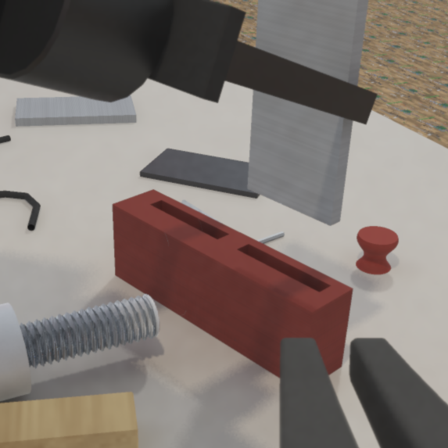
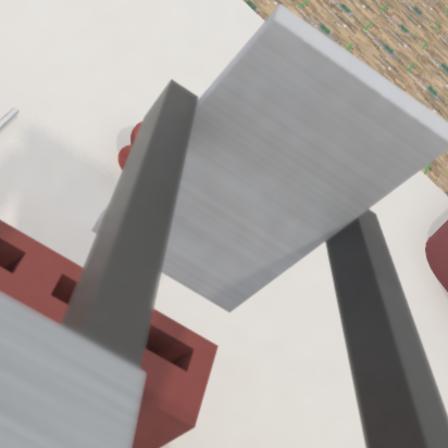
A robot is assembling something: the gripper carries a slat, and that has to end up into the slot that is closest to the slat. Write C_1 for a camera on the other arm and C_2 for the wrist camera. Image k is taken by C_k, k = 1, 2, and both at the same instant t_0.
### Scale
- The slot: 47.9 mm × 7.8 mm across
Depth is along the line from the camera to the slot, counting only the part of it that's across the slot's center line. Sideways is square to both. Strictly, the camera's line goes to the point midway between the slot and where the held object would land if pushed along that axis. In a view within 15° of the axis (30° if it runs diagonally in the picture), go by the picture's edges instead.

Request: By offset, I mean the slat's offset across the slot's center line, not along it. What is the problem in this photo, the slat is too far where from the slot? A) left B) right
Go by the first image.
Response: B
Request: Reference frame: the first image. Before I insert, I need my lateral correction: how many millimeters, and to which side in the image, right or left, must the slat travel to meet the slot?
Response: 2 mm, left
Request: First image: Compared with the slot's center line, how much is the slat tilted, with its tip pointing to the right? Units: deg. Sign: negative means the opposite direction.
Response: 0
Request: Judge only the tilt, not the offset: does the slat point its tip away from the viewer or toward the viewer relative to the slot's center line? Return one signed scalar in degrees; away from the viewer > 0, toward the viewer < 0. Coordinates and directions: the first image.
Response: 0
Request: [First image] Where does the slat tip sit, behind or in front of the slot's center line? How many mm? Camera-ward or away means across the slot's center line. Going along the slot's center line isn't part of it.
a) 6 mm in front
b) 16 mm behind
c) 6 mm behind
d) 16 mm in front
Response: c
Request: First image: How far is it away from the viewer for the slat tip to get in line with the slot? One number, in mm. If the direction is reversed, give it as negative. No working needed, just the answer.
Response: -6
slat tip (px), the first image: [292, 204]
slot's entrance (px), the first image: [282, 266]
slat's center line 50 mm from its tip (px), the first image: [302, 89]
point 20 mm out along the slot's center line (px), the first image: [285, 225]
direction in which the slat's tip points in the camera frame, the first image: [-0.04, 0.85, 0.52]
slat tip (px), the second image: [165, 264]
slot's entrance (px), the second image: [125, 323]
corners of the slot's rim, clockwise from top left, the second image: [62, 273], [194, 349], [187, 372], [50, 295]
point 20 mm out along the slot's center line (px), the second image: [155, 296]
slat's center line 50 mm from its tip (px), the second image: [261, 174]
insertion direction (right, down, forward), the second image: [-0.54, 0.59, 0.60]
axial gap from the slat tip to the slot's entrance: 27 mm
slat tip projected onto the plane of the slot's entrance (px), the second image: [125, 301]
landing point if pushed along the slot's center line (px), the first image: [287, 259]
